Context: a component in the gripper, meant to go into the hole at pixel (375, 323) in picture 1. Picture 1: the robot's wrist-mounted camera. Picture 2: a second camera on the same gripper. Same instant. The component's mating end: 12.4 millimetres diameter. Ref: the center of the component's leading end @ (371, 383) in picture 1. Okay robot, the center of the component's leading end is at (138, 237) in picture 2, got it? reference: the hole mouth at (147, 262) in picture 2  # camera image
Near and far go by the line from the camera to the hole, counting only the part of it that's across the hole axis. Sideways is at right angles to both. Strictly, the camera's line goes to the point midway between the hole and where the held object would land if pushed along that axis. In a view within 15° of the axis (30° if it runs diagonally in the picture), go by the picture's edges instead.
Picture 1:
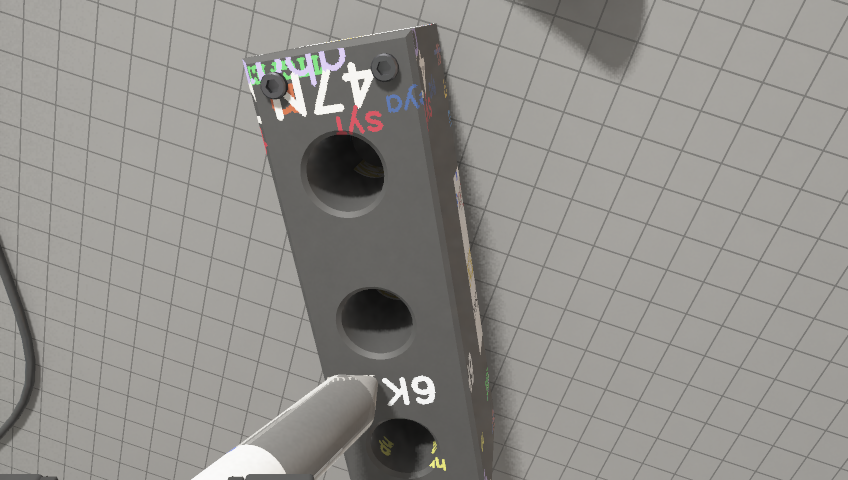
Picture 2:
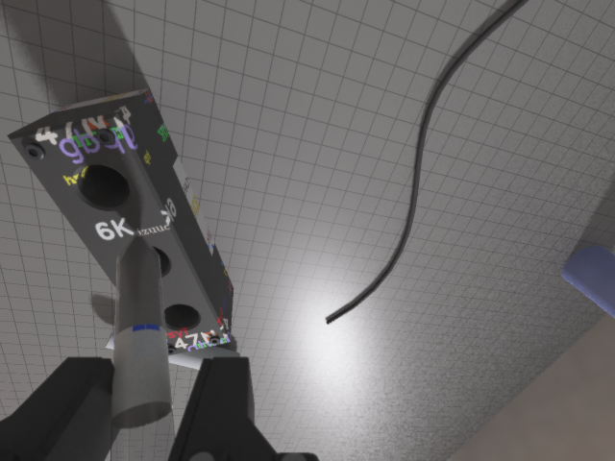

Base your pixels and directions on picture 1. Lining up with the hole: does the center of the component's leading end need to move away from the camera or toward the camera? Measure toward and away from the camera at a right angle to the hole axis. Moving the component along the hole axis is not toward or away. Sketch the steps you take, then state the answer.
Picture 1: tip at (371, 383), hole at (375, 323)
Picture 2: tip at (138, 237), hole at (147, 262)
Let g be the gap along the axis, d the offset away from picture 1's camera, and s the offset to the right in picture 1
s ≈ 3.8 mm
In picture 1 it looks 11.8 mm out along the axis: 0.53 g + 0.85 d - 0.02 s = 11.8
In picture 2 it looks -7.5 mm out along the axis: 0.67 g - 0.73 d + 0.13 s = -7.5
Solving: g = 2.0 mm, d = 12.7 mm
Answer: toward
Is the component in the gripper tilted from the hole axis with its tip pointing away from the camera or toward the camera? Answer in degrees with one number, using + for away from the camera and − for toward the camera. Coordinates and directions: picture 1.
+6
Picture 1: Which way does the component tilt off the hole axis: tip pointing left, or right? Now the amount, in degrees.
16° right
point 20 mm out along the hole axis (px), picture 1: (351, 379)
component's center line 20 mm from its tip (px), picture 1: (323, 424)
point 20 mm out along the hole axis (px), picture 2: (131, 301)
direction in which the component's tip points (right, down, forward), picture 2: [-0.36, -0.67, 0.65]
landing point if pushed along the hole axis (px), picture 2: (139, 233)
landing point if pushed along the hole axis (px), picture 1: (373, 377)
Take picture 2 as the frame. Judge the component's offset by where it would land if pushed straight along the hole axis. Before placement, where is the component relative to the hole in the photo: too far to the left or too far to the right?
It's too far to the left.
